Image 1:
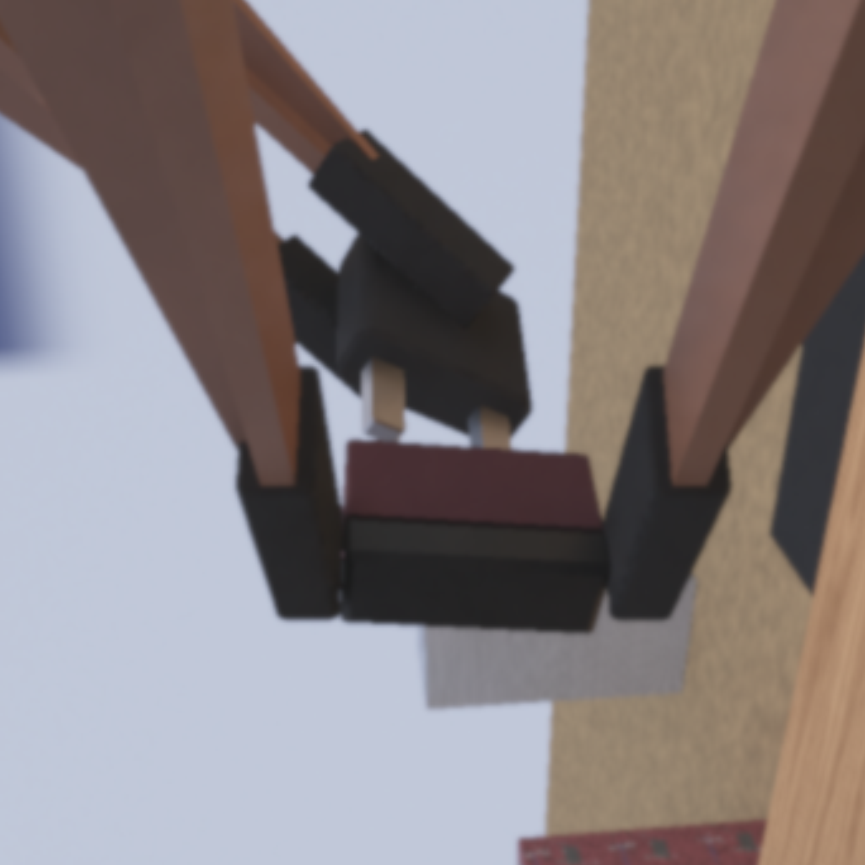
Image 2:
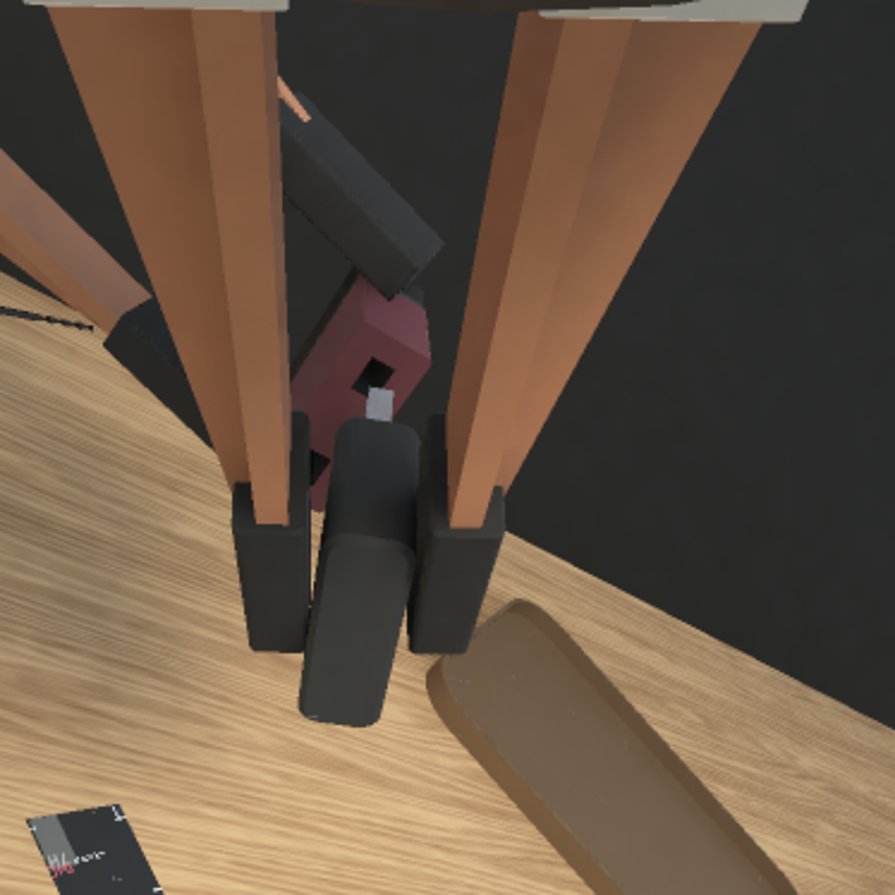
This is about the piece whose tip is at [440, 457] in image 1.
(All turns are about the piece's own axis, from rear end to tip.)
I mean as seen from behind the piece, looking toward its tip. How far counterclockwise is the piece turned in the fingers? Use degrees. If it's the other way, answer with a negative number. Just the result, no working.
-7
